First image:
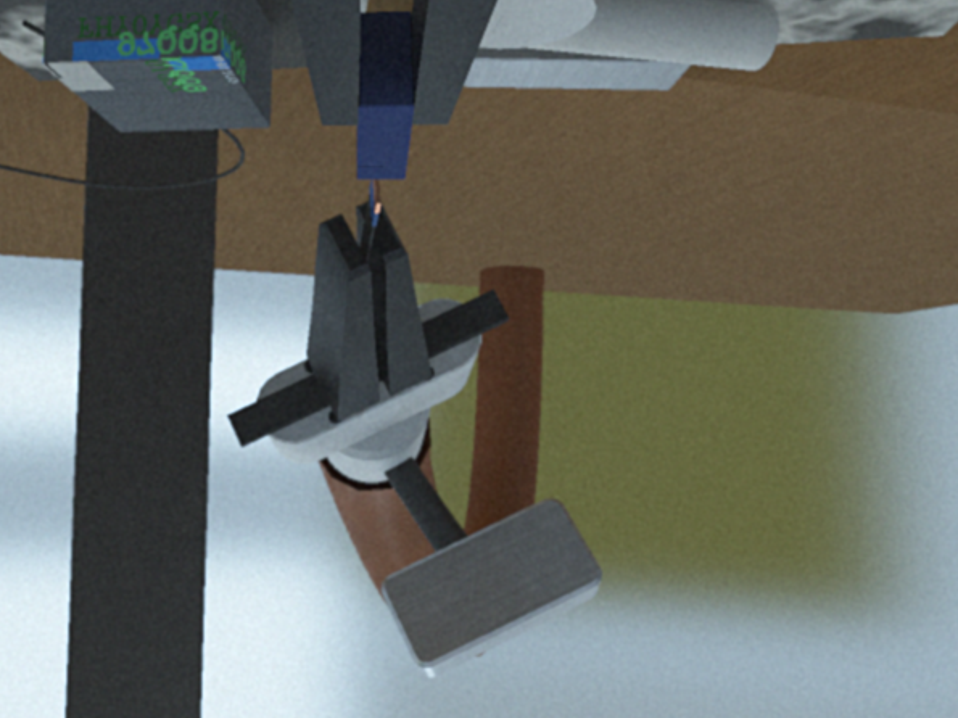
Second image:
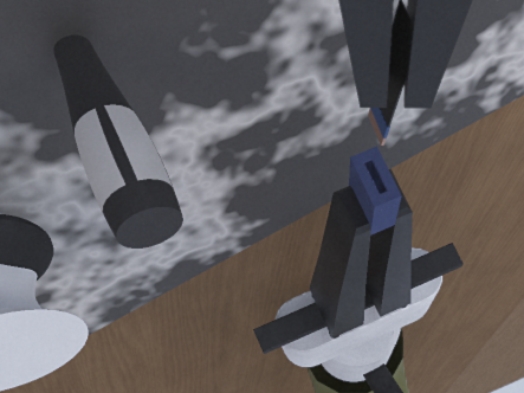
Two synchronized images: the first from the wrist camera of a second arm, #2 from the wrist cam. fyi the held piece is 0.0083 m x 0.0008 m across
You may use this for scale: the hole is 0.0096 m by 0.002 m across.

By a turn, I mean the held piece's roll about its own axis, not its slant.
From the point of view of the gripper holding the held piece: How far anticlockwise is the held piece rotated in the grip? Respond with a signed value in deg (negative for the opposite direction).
22.2
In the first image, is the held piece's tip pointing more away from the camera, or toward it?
Toward
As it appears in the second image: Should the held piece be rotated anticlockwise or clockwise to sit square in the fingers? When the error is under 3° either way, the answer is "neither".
Clockwise
